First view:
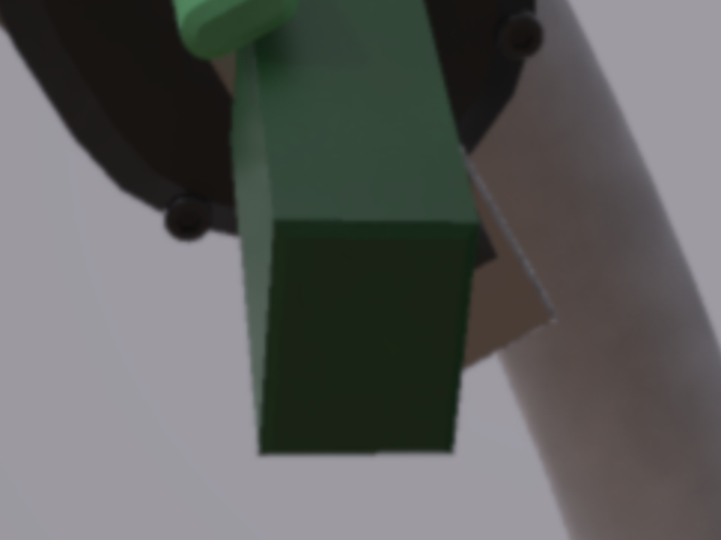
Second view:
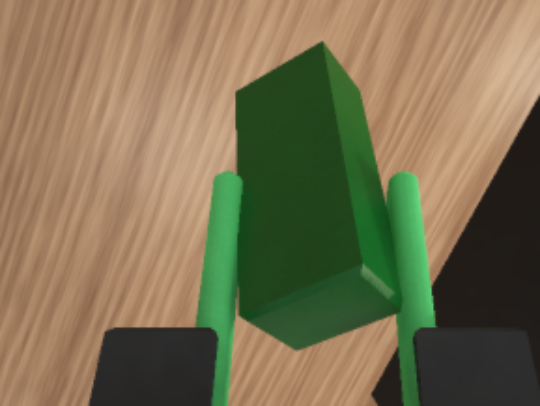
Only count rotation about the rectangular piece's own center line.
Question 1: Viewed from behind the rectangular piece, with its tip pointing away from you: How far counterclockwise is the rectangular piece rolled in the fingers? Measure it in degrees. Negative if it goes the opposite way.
32

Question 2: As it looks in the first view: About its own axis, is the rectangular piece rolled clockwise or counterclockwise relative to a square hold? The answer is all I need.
Clockwise

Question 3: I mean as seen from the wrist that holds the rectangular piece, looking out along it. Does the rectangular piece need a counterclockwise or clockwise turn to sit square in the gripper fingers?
Clockwise
